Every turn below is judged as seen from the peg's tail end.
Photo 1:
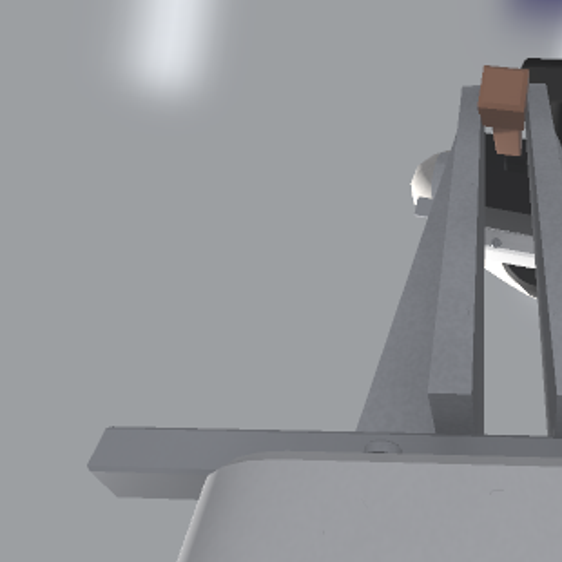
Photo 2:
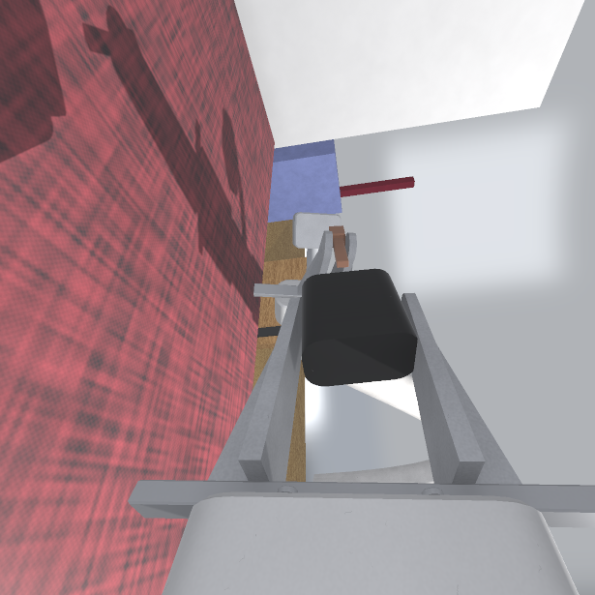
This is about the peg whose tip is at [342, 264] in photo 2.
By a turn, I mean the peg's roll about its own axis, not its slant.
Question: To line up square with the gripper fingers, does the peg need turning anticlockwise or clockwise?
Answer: Anticlockwise
